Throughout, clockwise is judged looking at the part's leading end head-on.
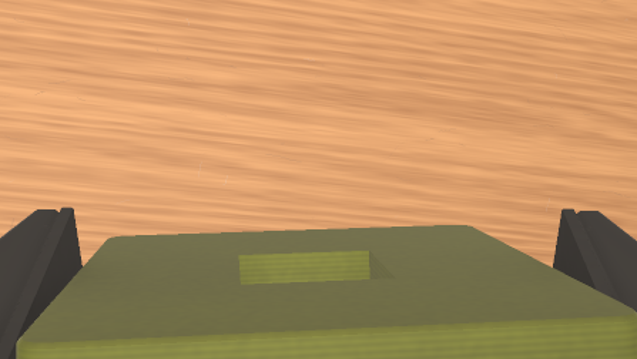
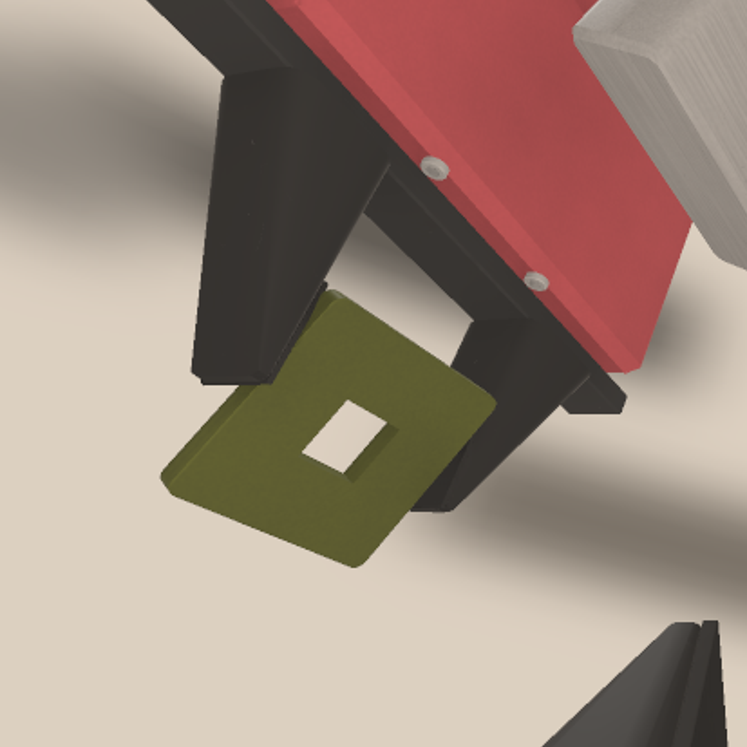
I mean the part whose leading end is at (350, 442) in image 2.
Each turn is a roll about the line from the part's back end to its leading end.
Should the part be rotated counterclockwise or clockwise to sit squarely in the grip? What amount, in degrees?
clockwise, 6 degrees
